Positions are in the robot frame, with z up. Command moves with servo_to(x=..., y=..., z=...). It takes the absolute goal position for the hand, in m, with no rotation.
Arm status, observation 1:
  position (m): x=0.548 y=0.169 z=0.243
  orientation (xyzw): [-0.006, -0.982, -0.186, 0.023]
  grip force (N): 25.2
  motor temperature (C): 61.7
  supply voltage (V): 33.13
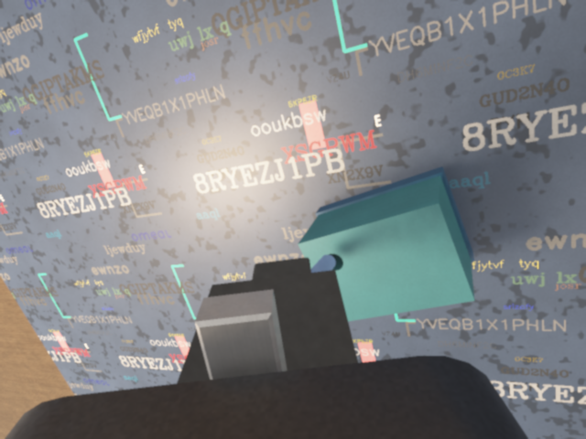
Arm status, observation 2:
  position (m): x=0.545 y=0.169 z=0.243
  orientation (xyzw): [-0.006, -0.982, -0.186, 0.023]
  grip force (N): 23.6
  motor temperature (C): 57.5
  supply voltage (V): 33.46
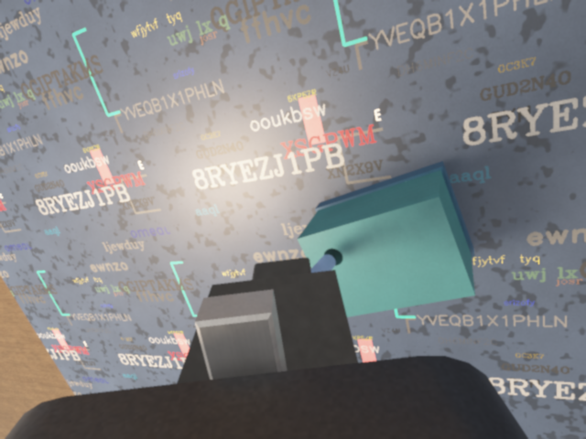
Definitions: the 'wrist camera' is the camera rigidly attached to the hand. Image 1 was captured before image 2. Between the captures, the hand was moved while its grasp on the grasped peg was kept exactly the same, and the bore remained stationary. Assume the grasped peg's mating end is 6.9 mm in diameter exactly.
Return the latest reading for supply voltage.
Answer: 33.46 V

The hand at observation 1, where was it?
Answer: x=0.548 y=0.169 z=0.243
